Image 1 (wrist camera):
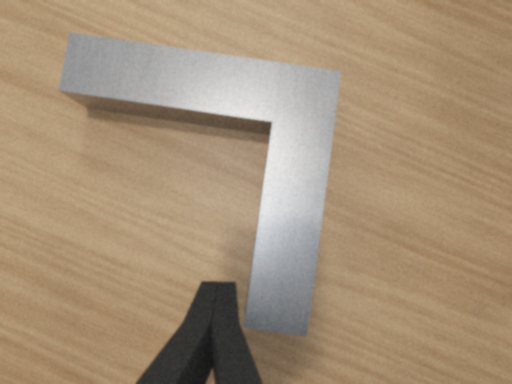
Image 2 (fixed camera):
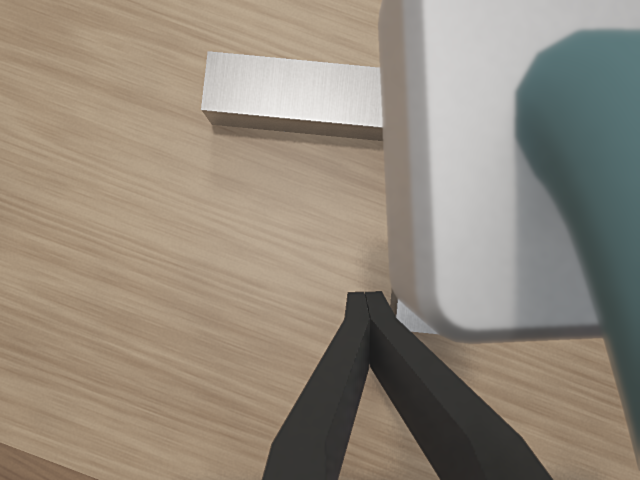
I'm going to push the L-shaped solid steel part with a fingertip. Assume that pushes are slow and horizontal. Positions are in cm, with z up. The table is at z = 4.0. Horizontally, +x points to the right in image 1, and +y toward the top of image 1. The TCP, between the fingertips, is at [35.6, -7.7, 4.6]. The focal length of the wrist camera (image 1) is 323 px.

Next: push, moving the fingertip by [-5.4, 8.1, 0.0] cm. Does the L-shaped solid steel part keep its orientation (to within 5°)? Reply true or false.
false
